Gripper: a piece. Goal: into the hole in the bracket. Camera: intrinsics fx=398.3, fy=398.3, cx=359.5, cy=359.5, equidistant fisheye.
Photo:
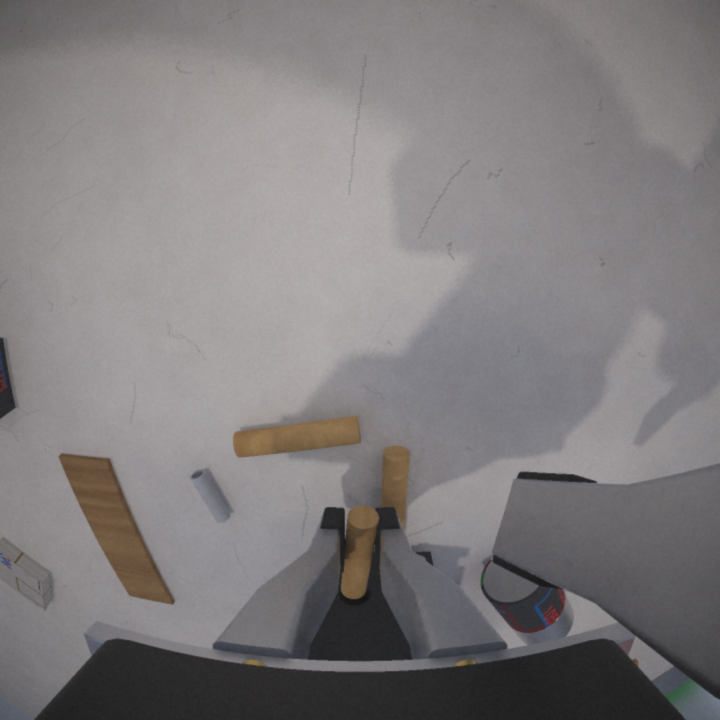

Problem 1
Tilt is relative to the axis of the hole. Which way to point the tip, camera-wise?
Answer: Toward the camera.

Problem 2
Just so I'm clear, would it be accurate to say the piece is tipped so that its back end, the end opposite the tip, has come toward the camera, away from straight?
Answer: Yes

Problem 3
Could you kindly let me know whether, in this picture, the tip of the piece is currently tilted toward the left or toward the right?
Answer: The tip is tilted toward the left.

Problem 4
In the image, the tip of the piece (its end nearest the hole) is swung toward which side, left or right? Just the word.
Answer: left

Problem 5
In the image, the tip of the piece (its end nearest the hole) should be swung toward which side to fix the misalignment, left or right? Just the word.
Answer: right
